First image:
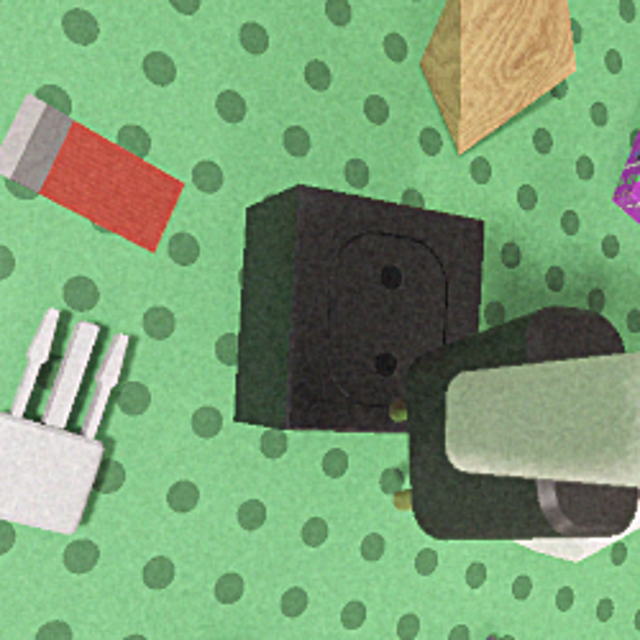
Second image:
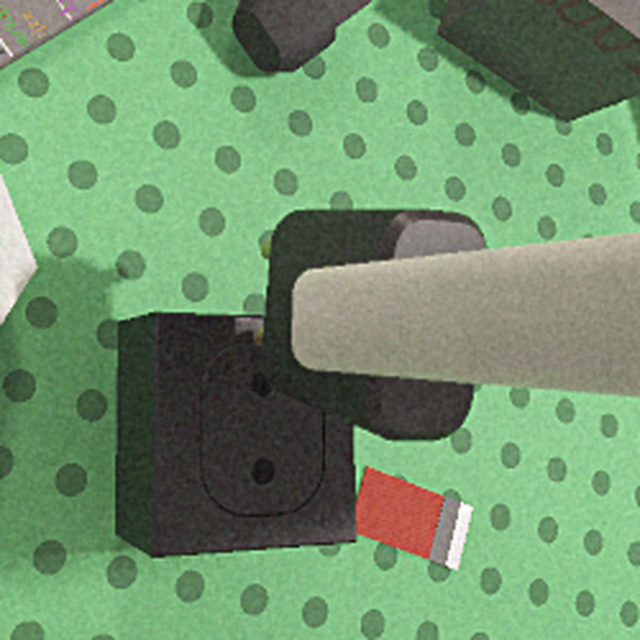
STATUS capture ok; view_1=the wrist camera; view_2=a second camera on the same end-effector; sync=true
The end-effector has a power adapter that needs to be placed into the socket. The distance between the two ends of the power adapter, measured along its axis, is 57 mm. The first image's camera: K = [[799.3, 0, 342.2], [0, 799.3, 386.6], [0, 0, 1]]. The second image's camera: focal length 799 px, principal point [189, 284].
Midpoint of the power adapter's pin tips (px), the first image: [398, 455]
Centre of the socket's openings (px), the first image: [389, 320]
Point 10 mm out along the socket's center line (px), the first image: [415, 318]
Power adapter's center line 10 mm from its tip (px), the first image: [423, 450]
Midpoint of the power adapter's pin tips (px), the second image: [264, 293]
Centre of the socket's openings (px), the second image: [264, 427]
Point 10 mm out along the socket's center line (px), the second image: [285, 429]
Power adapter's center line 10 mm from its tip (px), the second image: [286, 298]
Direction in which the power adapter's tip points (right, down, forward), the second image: [-0.37, -0.08, 0.93]
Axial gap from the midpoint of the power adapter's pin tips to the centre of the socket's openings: 4.1 mm
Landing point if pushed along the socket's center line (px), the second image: [256, 295]
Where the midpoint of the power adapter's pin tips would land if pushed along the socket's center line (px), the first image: [387, 453]
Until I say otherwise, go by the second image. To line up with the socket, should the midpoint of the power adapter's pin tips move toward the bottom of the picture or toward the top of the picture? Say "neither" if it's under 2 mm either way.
Down
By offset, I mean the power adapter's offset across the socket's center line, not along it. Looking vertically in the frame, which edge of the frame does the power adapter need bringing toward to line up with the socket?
The bottom edge
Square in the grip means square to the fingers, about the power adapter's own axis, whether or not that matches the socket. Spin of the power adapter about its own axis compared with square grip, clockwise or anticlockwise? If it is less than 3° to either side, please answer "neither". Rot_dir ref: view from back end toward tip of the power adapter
neither
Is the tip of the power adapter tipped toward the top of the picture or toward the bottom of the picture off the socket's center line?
Up
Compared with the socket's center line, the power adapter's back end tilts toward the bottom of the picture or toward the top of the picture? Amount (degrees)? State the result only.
12° down
